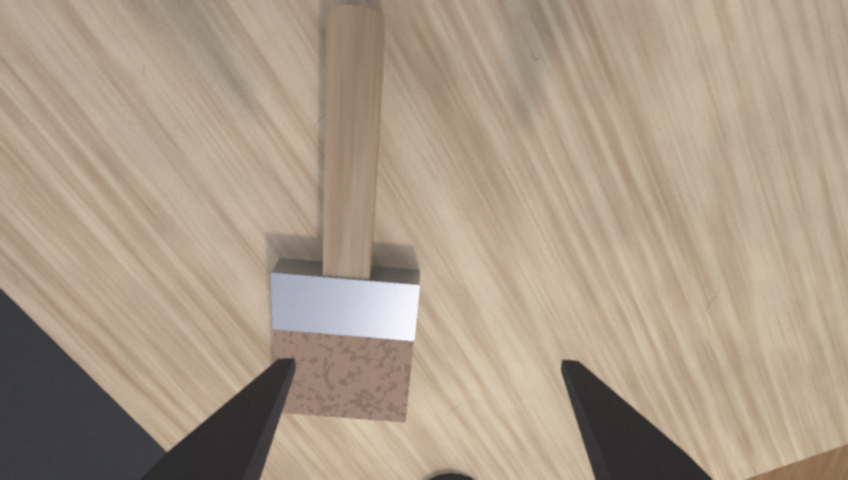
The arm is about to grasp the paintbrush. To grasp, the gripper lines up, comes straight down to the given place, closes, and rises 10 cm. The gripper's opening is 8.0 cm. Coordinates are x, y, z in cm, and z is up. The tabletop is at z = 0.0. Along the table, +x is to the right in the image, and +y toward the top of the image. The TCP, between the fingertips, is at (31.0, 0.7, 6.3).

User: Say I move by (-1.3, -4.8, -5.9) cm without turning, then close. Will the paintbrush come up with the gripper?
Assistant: No.

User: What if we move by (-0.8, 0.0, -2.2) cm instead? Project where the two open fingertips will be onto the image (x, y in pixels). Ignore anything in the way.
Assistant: (287, 322) and (522, 323)

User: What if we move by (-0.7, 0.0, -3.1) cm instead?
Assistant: (295, 308) and (521, 309)

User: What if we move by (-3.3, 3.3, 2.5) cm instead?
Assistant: (113, 312) and (457, 314)
